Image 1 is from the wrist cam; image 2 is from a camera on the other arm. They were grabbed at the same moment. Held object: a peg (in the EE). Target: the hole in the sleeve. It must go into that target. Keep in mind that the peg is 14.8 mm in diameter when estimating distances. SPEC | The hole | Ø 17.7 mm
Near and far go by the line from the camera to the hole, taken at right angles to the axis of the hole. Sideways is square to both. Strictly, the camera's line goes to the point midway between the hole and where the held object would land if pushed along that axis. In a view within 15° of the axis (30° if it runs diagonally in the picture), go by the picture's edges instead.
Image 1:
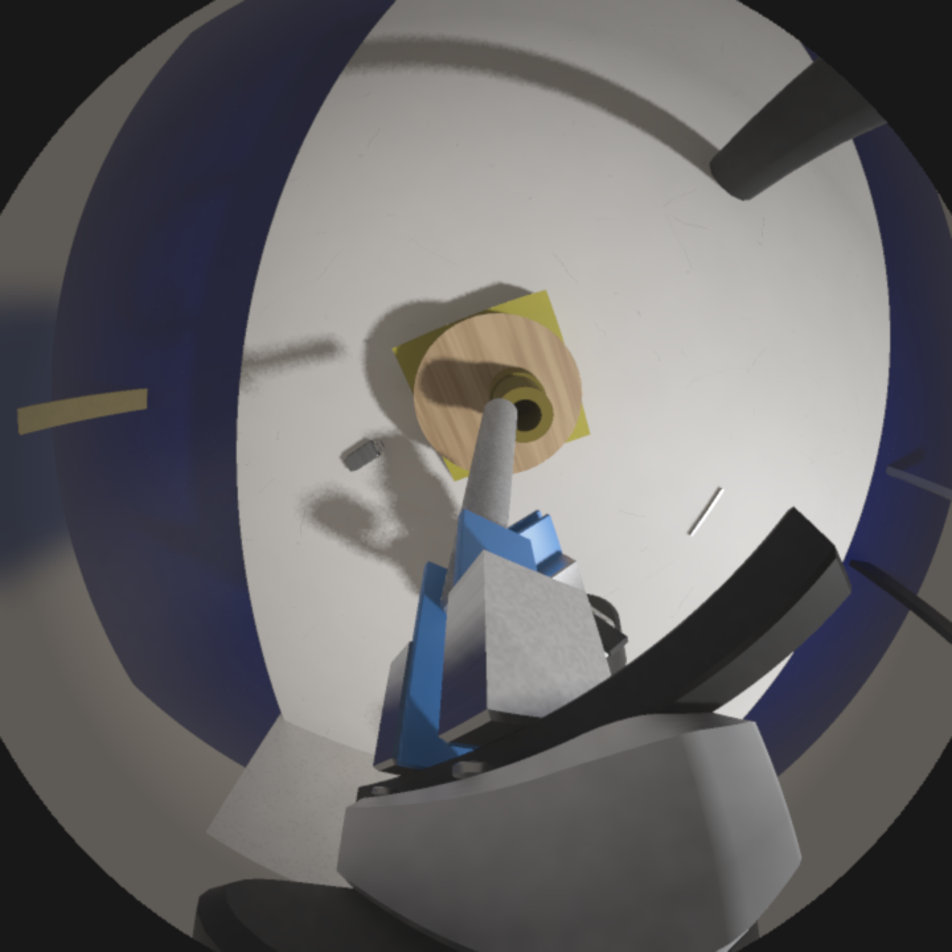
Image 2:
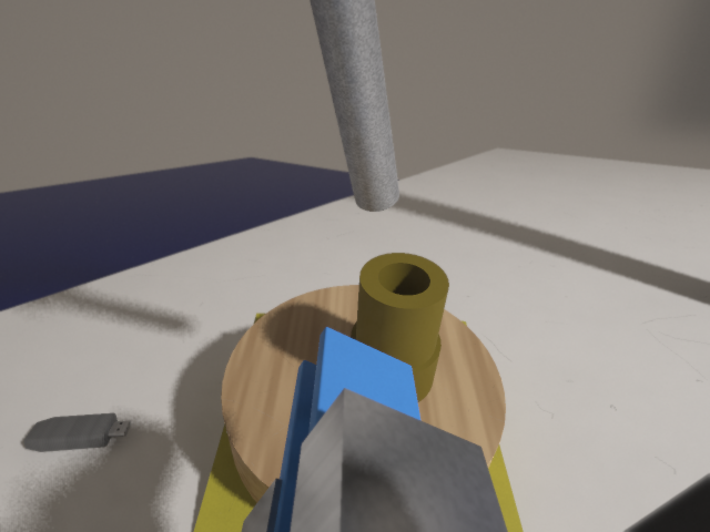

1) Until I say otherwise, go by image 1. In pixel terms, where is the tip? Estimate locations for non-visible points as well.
(500, 411)

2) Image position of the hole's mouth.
(524, 415)

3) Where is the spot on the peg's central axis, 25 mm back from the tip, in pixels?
(495, 445)

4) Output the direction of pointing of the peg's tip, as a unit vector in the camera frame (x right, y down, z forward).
[0.13, -0.66, 0.73]

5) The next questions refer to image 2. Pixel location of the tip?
(377, 199)

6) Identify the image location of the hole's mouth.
(404, 278)

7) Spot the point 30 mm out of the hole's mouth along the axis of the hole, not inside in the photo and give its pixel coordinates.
(415, 199)

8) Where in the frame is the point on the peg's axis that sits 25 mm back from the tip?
(365, 132)

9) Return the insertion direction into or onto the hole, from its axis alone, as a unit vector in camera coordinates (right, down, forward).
[-0.04, 0.80, 0.60]

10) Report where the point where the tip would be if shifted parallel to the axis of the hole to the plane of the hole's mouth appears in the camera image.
(373, 254)

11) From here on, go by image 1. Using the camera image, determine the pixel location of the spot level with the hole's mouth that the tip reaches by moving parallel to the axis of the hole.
(497, 398)

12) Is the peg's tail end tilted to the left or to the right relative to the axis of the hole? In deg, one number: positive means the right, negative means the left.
-12

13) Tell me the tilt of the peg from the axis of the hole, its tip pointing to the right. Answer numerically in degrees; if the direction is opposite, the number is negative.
12

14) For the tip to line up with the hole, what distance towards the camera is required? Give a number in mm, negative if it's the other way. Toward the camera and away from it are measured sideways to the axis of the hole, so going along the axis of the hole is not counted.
-13

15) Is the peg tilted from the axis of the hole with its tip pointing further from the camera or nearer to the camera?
nearer

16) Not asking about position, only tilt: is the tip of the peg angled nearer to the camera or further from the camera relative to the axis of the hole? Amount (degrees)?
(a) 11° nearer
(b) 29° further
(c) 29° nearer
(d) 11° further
a

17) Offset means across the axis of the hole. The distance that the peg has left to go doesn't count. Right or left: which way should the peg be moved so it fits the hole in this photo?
right

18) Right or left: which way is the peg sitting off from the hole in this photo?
left

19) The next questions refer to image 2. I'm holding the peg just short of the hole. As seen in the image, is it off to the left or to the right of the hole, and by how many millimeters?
To the left, 12 mm

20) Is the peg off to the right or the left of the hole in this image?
The left

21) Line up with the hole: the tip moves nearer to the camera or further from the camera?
nearer

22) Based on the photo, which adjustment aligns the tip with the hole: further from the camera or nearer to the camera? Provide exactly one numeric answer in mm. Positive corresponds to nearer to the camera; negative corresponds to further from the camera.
12
